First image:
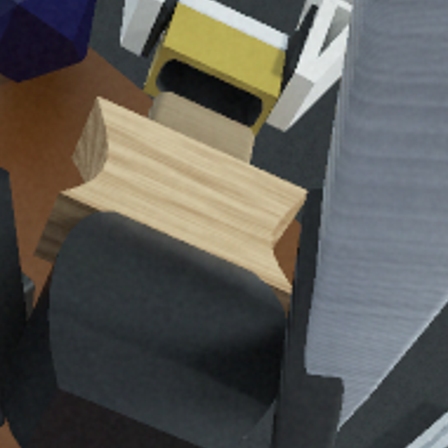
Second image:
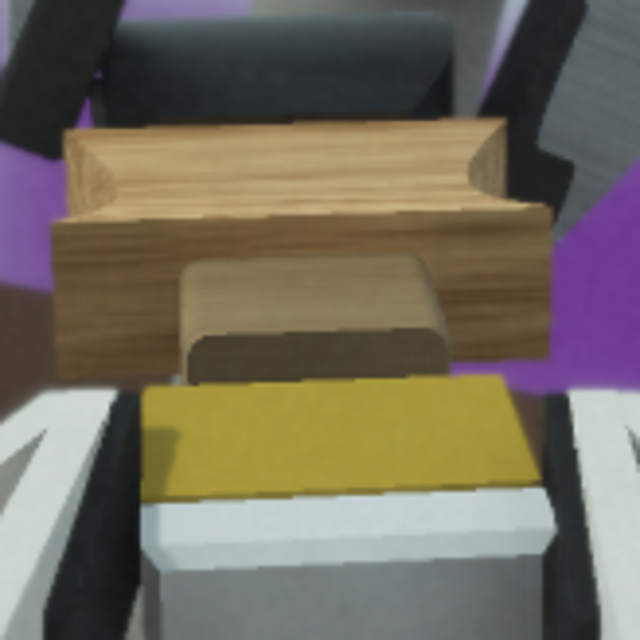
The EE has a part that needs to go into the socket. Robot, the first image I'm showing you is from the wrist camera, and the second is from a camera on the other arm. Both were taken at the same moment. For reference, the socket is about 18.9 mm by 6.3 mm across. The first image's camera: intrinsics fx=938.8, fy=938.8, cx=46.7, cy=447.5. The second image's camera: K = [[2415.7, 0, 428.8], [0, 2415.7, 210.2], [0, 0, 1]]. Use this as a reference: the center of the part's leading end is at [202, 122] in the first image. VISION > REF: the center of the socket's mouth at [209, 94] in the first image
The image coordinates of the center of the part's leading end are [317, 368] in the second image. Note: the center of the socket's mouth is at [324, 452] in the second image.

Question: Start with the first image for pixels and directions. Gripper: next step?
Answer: Move the part 1.3 mm to the far side. Then slide it straight in.
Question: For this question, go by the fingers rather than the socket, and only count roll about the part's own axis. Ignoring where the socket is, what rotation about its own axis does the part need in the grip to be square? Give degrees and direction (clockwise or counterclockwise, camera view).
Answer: 23° counterclockwise
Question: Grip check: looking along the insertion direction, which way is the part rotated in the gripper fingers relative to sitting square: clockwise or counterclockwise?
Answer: Clockwise
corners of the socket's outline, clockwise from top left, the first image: [168, 57], [265, 101], [248, 130], [153, 87]
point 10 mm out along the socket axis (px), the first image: [201, 124]
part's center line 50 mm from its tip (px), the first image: [153, 317]
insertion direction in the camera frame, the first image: [0.24, -0.75, 0.62]
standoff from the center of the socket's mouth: 11.4 mm
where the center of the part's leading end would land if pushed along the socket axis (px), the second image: [329, 433]
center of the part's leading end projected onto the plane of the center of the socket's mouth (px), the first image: [210, 88]
